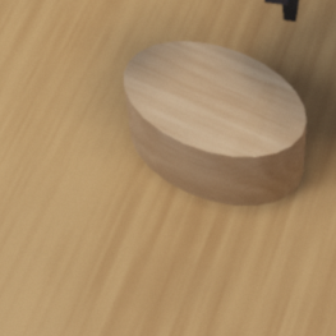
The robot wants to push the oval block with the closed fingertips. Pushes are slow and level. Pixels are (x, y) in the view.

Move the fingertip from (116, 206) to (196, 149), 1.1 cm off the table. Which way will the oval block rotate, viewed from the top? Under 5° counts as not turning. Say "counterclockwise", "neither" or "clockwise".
neither
